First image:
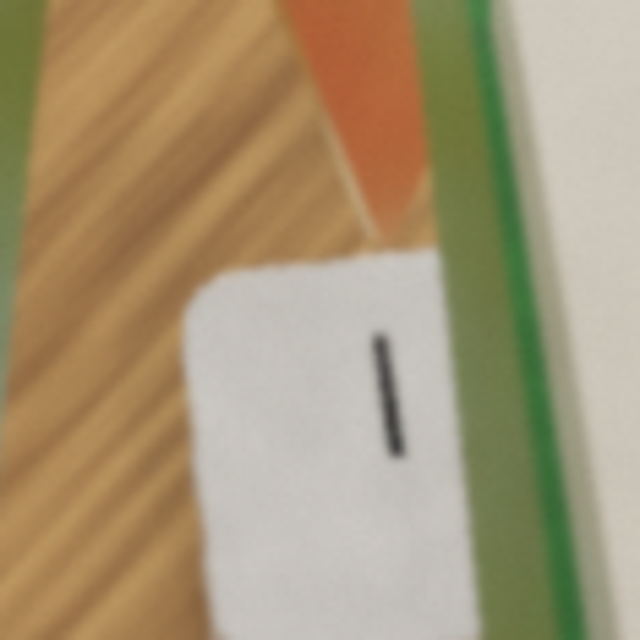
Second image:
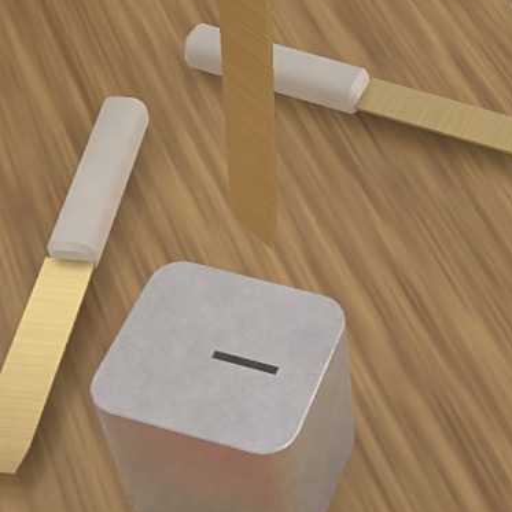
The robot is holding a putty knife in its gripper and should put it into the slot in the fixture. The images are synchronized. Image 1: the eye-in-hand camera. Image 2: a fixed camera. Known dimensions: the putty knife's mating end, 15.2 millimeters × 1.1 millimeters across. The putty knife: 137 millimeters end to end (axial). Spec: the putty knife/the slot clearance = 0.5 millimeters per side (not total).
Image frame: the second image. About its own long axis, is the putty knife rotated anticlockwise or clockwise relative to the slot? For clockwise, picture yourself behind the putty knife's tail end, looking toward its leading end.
Clockwise

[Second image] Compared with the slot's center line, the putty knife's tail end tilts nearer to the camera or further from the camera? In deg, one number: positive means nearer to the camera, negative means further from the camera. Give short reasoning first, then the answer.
If it were straight, the putty knife would be seen about 40° from end-on
It's seen about 49° from end-on
Its tail end leans 49 - 40 = 9° further from the camera, so its leading end points nearer to the camera
Answer: -9

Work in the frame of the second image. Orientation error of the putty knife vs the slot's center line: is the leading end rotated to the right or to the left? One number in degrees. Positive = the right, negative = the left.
-5

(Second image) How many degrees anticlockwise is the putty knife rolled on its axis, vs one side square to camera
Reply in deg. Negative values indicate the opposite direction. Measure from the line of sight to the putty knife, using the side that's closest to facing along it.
33

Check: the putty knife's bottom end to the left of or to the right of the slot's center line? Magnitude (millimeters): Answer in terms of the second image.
Right, 6.9 mm

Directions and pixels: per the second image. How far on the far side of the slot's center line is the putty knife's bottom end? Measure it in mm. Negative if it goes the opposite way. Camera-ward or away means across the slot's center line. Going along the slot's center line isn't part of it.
-4.5

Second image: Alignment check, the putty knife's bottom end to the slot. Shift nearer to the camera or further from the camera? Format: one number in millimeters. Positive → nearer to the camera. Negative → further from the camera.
-4.5
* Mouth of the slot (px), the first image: (388, 395)
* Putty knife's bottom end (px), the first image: (411, 195)
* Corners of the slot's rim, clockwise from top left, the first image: (370, 335), (388, 333), (406, 456), (388, 459)
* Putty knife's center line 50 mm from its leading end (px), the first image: (349, 9)
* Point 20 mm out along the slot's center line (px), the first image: (399, 351)
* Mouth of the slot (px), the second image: (245, 362)
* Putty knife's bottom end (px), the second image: (254, 232)
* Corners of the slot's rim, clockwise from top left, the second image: (215, 350), (279, 367), (275, 374), (211, 357)
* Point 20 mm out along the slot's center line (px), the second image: (235, 312)
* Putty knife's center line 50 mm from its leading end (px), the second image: (244, 19)
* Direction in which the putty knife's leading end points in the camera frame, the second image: [-0.06, 0.76, 0.64]
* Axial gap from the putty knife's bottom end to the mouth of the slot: 51.3 mm
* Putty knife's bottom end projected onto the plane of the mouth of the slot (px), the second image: (277, 372)
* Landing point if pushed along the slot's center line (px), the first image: (382, 333)
